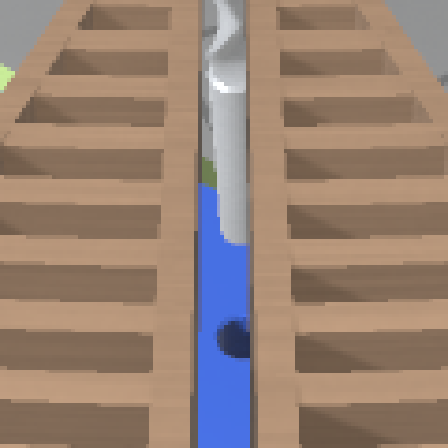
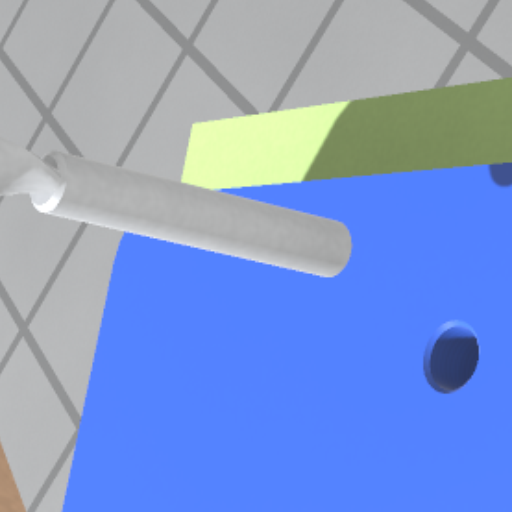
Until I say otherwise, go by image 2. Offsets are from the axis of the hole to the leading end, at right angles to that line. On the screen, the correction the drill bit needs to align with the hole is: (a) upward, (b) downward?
(b) downward
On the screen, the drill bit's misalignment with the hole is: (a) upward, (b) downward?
(a) upward
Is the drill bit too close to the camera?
No.
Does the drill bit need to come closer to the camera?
Yes.
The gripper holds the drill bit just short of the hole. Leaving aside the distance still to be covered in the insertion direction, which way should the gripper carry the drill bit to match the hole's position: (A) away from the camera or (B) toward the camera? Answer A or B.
B
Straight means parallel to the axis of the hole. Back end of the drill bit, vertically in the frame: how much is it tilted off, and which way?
5°, down
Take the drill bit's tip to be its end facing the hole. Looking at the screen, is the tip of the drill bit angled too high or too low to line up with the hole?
Too high
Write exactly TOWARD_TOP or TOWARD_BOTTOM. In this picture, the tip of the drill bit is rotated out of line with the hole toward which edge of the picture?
TOWARD_TOP
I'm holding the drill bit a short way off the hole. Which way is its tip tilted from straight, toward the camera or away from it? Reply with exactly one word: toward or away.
away
